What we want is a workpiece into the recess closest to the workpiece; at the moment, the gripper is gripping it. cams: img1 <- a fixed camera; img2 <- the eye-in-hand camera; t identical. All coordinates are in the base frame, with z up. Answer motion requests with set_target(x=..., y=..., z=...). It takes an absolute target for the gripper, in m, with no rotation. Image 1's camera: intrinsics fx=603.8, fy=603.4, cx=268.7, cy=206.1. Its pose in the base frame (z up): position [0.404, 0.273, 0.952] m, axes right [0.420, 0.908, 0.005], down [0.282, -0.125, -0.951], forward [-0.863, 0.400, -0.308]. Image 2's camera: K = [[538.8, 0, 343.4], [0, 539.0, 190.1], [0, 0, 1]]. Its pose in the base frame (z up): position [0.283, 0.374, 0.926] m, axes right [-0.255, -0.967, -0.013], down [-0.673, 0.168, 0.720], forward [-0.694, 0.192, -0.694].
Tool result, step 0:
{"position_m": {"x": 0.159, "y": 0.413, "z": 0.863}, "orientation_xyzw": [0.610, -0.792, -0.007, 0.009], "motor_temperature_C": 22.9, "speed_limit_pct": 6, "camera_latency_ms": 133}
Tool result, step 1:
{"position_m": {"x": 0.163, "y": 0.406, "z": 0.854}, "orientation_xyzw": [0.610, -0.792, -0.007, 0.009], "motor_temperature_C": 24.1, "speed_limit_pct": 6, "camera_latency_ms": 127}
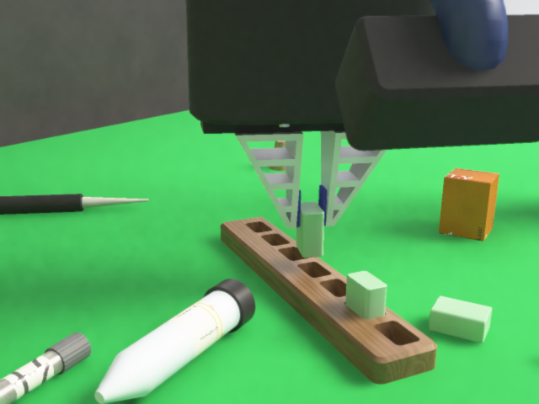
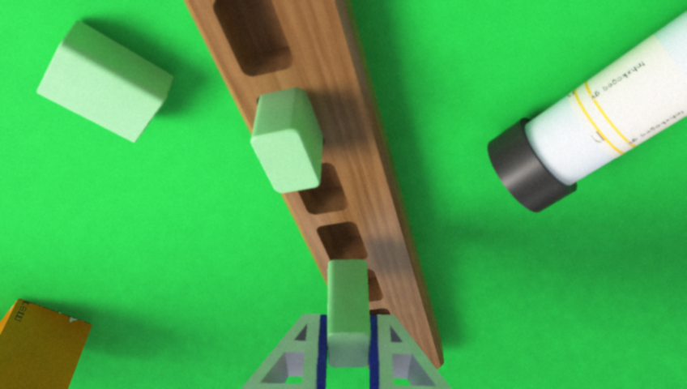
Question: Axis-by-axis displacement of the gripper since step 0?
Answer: {"x": 0.004, "y": -0.007, "z": -0.009}
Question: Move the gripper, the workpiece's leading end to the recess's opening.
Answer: set_target(x=0.168, y=0.406, z=0.846)
